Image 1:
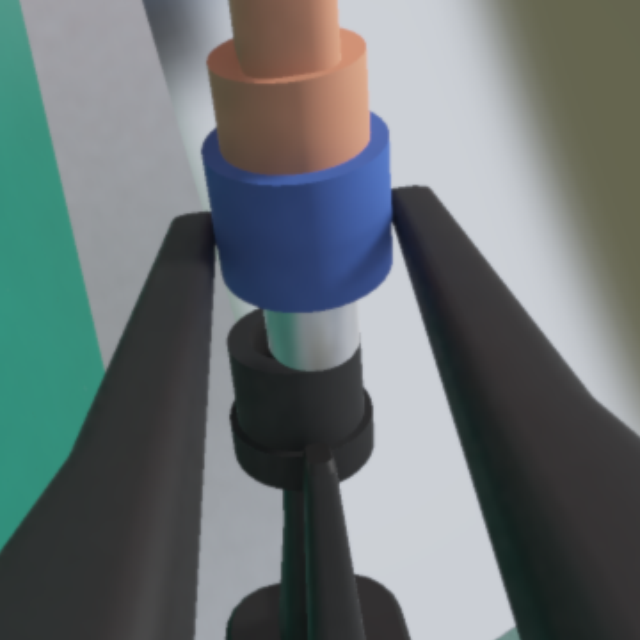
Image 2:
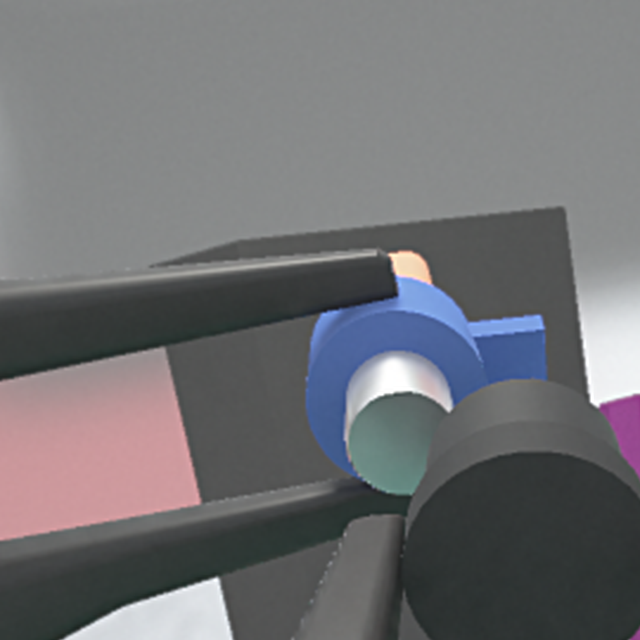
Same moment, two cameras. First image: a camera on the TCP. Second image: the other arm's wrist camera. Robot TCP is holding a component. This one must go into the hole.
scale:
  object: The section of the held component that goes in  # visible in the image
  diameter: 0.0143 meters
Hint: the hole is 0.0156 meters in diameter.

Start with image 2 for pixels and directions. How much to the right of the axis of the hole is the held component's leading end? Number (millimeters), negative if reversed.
-14.7
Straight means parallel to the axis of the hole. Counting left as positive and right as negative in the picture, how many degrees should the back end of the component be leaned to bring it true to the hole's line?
-6°
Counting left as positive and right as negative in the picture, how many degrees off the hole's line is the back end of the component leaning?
6°
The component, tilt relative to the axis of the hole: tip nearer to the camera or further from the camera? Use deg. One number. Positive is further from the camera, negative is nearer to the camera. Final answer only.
-2
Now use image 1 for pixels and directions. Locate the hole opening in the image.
[293, 334]
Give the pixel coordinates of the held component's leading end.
[314, 341]
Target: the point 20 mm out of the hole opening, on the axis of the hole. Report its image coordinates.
[282, 231]
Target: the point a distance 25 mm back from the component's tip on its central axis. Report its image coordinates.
[300, 202]
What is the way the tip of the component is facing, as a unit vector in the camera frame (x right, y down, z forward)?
[0.11, 0.82, 0.56]
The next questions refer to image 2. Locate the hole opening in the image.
[524, 472]
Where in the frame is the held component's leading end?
[403, 443]
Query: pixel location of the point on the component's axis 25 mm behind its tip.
[396, 379]
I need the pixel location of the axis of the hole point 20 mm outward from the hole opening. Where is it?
[518, 410]
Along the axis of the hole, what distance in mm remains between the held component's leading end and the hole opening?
7.5 mm
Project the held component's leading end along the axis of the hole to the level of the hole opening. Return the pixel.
[400, 468]
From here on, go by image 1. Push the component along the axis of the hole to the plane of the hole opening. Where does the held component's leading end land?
[317, 381]
